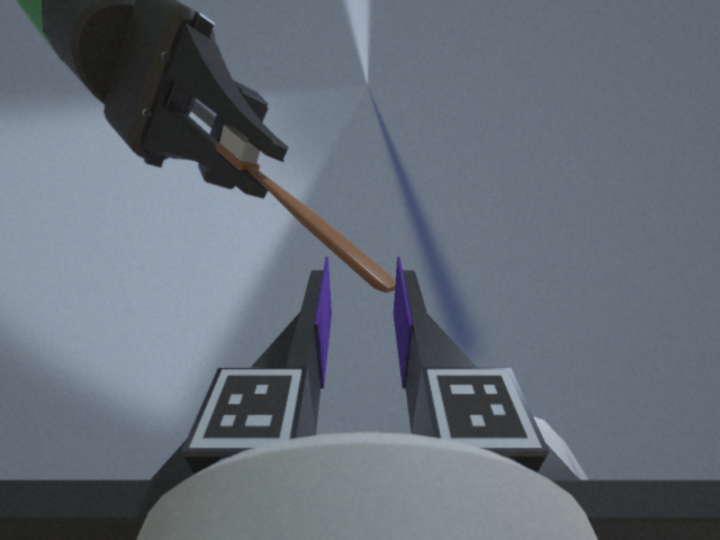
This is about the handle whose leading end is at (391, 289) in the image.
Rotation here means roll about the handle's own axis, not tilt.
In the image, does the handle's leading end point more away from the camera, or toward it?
toward

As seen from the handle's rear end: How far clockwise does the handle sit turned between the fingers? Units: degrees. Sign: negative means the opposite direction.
10

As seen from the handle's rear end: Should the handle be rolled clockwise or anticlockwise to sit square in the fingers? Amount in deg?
anticlockwise, 10 deg
